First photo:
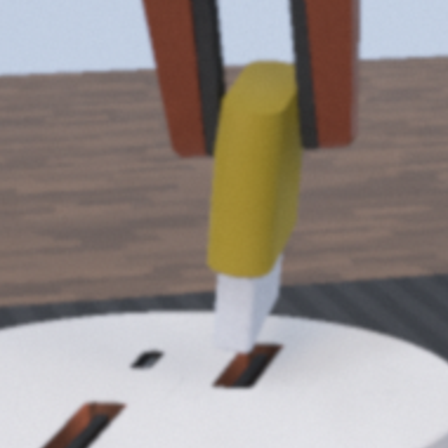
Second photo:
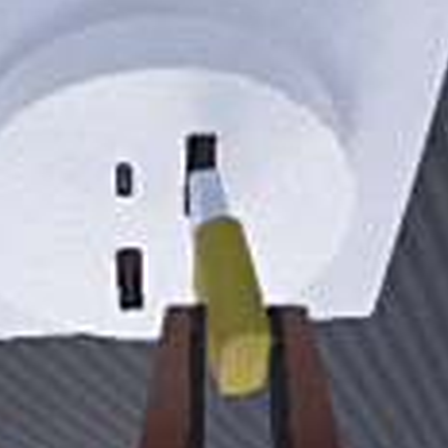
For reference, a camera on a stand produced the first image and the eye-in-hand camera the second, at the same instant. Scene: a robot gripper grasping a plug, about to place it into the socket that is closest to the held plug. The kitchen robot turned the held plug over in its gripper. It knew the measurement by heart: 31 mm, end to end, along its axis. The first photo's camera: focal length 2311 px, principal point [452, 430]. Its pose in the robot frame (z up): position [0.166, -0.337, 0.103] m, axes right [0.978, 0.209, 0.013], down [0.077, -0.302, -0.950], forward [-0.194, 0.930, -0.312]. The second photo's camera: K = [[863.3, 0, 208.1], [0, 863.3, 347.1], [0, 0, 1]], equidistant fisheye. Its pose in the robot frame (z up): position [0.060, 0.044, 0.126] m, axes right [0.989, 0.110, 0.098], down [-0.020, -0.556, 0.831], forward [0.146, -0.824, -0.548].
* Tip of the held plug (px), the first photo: [246, 320]
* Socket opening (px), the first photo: [248, 365]
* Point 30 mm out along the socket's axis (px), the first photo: [245, 134]
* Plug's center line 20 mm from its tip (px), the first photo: [258, 172]
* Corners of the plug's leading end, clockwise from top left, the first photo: [243, 287], [279, 293], [249, 354], [211, 348]
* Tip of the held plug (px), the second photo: [203, 205]
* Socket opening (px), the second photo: [199, 176]
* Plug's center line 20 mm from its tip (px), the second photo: [228, 304]
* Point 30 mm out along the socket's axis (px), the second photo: [217, 313]
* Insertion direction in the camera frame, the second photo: [-0.10, -0.83, 0.55]
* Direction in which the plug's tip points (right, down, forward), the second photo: [-0.21, -0.88, 0.43]
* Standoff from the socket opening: 6.3 mm
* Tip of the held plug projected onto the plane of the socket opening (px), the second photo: [199, 180]
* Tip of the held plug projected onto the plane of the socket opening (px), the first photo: [247, 367]

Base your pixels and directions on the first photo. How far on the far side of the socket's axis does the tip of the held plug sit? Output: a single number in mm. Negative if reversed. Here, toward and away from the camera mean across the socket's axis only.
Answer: -0.9

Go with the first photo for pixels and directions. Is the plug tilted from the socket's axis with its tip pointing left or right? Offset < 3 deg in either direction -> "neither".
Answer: Left

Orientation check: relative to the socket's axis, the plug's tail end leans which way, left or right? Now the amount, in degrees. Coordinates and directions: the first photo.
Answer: 5 deg right

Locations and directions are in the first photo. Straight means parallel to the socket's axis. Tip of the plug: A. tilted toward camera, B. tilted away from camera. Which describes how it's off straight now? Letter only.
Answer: B

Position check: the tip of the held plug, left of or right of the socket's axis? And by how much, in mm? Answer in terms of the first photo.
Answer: 0.2 mm left

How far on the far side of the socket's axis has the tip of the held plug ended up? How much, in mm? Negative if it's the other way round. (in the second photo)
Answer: 0.9
